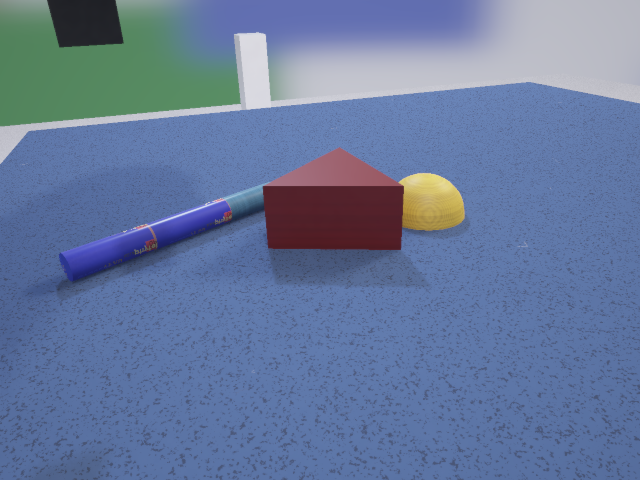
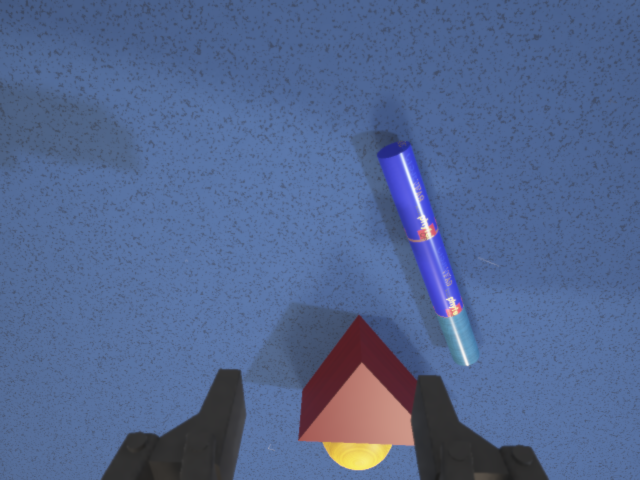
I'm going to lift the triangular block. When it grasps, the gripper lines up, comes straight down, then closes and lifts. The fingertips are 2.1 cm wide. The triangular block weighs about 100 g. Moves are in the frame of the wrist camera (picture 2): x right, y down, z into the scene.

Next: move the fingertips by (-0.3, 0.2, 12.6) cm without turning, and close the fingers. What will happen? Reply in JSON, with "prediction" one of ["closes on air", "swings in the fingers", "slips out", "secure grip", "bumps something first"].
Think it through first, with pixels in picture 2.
Open fingertips: (274, 324) and (363, 326)
Their height above the table: 1.1 cm
Way in: a finger hits the triangular block at (364, 375).
Answer: {"prediction": "bumps something first"}
